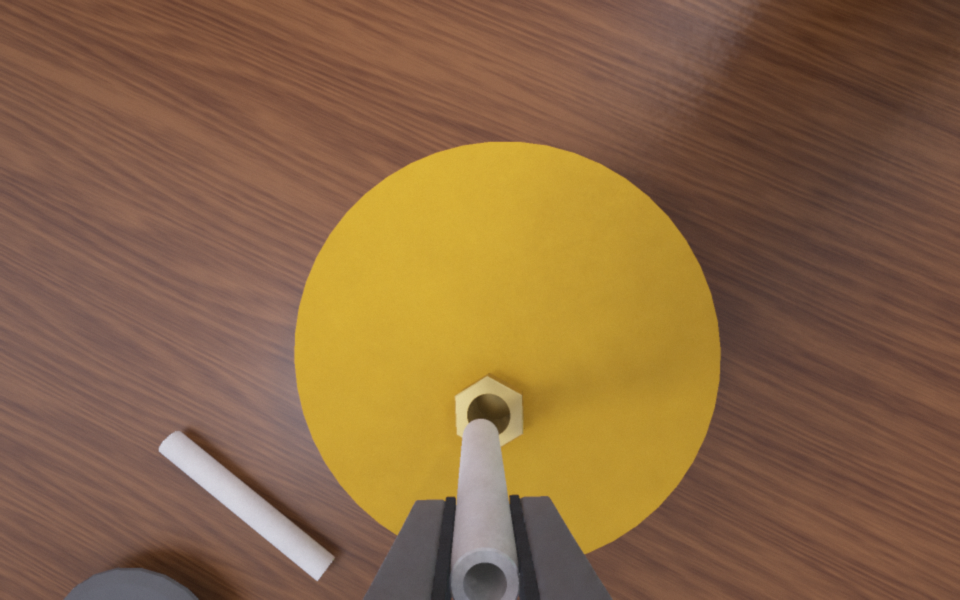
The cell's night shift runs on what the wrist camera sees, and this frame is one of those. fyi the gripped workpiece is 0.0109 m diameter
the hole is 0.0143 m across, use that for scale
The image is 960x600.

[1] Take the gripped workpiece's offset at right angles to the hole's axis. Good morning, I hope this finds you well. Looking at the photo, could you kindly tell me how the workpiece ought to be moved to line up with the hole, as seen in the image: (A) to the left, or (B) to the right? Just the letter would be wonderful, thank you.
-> B

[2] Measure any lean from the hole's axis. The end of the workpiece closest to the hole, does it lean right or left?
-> It leans left.

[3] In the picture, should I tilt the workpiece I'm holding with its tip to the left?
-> No

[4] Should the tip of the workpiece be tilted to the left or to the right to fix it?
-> The tip should be tilted to the right.

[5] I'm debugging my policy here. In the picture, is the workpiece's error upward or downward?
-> Downward

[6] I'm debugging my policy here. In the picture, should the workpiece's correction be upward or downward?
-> Upward

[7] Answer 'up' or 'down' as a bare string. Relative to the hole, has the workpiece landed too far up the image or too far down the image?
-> down
